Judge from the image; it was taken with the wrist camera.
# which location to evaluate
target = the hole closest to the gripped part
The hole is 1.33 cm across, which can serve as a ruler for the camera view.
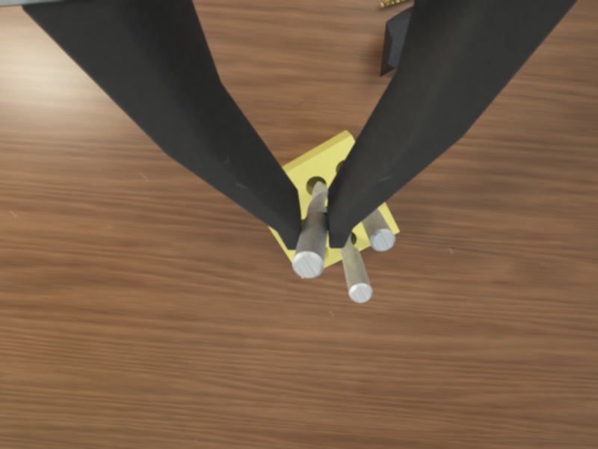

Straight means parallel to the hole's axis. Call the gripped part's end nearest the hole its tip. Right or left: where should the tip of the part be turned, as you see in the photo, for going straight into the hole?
left

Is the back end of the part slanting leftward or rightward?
It slants leftward.

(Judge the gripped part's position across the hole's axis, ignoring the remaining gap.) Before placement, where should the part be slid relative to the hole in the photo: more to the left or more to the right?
It should be slid more to the left.

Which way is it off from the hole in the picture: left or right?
Right

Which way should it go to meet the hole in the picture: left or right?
Left

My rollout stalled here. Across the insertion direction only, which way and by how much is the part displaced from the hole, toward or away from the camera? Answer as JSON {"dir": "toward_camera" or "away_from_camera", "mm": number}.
{"dir": "toward_camera", "mm": 1.1}

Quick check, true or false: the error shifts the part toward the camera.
True

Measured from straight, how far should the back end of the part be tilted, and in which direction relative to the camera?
2°, toward the camera
